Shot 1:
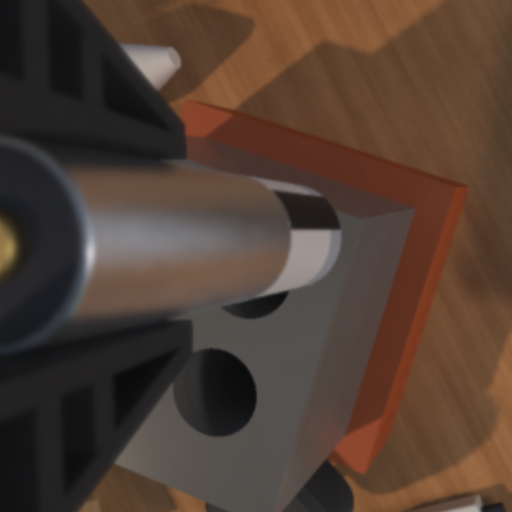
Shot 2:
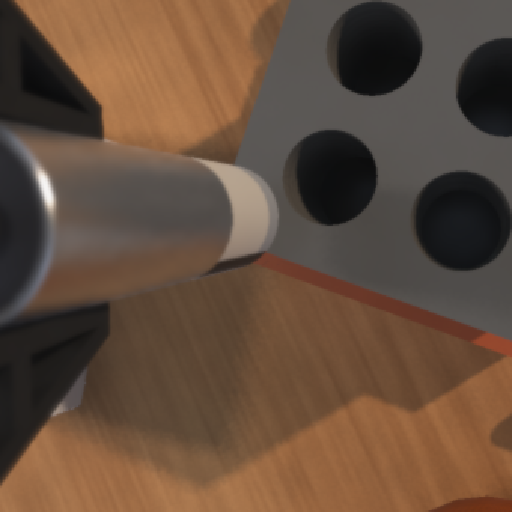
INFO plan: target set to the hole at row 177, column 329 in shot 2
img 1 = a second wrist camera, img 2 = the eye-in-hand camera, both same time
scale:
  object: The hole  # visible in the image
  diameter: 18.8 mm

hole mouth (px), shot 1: (247, 273)
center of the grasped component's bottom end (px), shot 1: (292, 236)
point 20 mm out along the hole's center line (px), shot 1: (195, 288)
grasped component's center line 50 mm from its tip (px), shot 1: (108, 242)
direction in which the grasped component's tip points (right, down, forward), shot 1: [0.18, -0.01, 0.98]
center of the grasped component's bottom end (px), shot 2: (228, 217)
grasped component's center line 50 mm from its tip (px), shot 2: (59, 222)
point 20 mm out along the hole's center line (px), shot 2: (305, 162)
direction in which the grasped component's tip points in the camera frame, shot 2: [0.18, -0.01, 0.98]
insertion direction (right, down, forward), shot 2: [0.17, 0.06, 0.98]
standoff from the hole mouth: 14 mm
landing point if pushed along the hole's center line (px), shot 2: (252, 221)
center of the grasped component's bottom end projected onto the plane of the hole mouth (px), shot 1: (318, 230)
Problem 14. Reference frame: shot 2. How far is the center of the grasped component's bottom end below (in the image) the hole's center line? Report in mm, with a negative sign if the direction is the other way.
13
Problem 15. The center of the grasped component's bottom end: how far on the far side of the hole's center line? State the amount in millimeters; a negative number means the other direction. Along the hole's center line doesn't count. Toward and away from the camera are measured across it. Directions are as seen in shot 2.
12
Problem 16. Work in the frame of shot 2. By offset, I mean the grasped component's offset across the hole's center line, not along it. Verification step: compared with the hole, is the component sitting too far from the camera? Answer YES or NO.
YES
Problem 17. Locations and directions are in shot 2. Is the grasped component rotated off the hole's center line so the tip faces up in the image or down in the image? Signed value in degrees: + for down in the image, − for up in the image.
-4
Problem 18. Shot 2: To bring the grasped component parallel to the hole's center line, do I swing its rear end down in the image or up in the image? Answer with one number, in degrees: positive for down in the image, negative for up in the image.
-4
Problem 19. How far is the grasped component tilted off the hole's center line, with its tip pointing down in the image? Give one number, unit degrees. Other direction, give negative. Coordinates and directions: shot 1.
4
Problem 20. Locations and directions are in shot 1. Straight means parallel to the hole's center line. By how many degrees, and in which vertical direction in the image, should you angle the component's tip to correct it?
4° up
